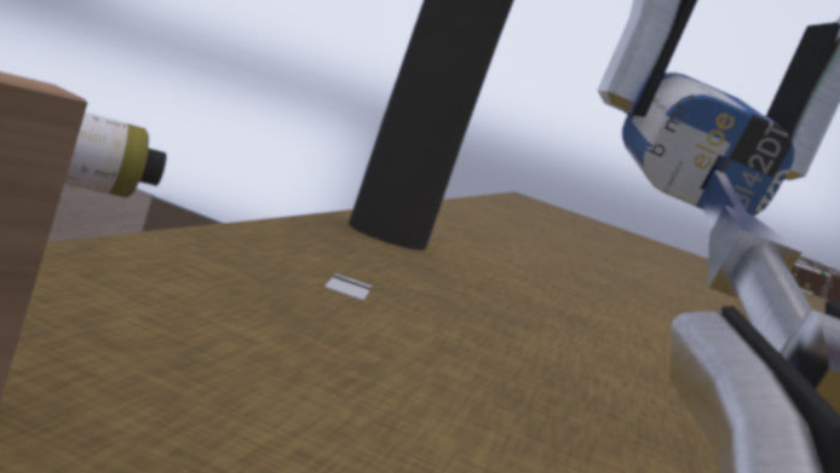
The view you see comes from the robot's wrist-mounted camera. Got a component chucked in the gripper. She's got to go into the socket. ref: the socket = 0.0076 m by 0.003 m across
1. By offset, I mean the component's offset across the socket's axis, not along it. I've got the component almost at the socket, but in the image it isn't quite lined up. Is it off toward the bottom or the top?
bottom

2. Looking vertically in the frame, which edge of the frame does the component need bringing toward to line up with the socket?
The top edge

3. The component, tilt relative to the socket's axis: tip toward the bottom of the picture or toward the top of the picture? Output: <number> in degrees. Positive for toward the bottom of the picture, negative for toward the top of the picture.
-4.6

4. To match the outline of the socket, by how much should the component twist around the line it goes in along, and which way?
Clockwise, 3.8°.

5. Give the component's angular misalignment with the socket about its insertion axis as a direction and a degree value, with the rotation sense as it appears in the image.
anticlockwise 3.8 deg

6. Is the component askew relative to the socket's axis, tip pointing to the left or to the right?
right

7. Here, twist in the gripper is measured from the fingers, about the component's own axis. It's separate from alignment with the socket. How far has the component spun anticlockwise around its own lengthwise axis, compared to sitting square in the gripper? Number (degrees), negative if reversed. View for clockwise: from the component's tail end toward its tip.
-21.5
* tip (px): [711, 186]
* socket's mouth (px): [715, 174]
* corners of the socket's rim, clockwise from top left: [718, 154], [732, 160], [713, 194], [699, 188]
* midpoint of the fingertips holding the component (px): [776, 340]
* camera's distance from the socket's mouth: 18.1 cm
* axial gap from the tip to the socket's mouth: 1 mm
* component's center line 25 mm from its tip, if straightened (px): [754, 233]
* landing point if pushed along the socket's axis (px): [709, 184]
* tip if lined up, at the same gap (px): [717, 176]
